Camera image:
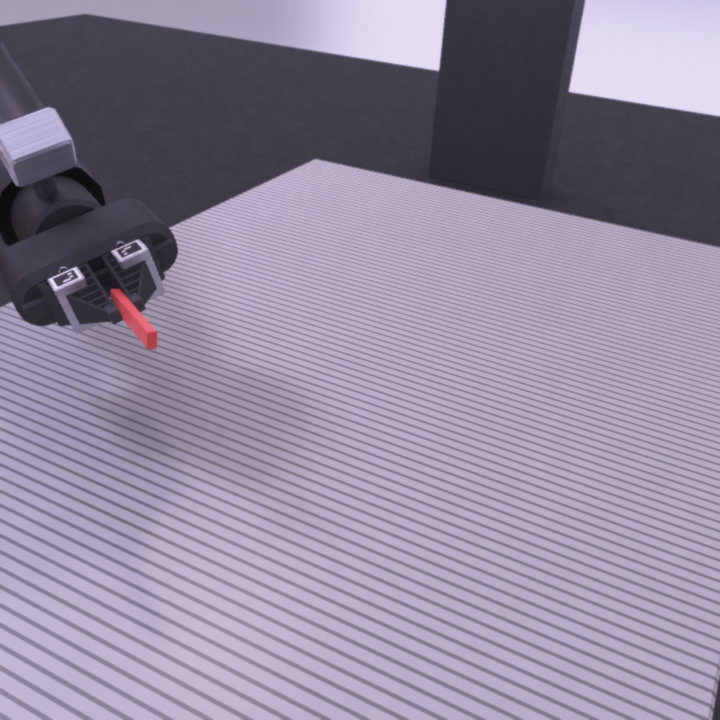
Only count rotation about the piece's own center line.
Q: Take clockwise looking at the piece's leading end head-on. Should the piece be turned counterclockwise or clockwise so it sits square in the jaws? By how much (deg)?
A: 23° counterclockwise
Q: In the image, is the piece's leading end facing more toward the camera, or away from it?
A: toward
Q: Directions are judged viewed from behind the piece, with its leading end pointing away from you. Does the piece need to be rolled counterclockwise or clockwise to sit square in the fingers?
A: clockwise
